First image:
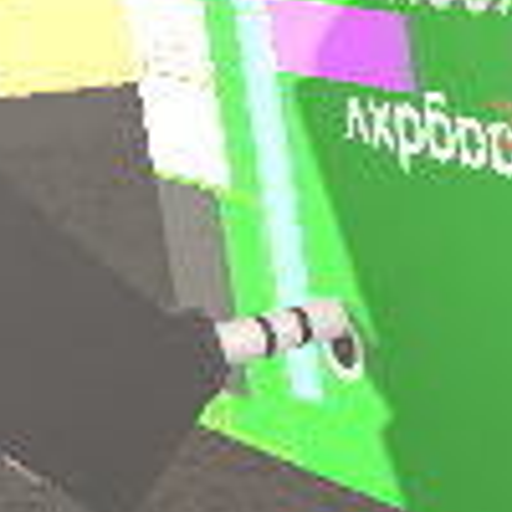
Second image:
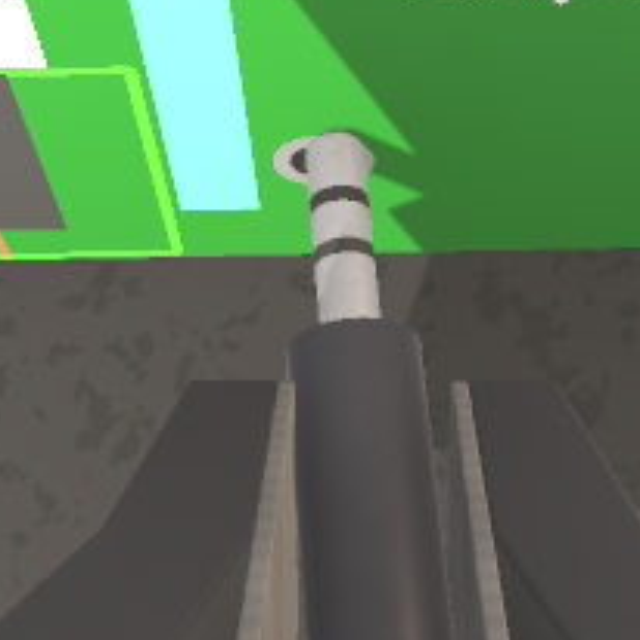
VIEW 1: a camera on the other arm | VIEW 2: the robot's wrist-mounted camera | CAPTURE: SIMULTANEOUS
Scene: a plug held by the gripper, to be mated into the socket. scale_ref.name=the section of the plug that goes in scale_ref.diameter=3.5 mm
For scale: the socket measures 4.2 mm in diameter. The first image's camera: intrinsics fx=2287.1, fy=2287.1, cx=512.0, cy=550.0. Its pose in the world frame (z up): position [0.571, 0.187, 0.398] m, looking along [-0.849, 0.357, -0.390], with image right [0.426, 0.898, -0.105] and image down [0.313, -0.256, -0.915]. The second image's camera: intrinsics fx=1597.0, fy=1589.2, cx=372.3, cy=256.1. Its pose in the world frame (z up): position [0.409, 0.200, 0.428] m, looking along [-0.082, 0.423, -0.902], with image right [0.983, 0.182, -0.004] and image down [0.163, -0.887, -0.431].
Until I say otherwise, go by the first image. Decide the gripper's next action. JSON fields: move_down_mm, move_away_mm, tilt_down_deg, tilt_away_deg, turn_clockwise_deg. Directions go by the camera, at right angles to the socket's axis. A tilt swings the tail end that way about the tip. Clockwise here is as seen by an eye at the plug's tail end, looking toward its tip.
{"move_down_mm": 2.4, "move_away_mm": 1.6, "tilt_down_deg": 2, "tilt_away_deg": 5, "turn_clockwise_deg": 0}
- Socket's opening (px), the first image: [342, 345]
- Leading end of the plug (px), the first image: [339, 315]
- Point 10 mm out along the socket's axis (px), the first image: [240, 377]
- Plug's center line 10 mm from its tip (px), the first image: [240, 341]
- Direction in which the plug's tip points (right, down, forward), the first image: [0.76, -0.27, 0.60]
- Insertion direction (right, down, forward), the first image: [0.79, -0.31, 0.52]
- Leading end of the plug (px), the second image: [333, 142]
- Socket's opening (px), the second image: [323, 161]
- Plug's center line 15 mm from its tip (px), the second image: [354, 364]
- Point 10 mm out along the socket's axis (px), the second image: [324, 307]
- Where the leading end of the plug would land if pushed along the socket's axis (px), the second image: [333, 138]
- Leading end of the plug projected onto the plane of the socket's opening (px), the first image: [342, 314]
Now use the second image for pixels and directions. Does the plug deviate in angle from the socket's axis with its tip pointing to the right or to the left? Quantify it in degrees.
4° left
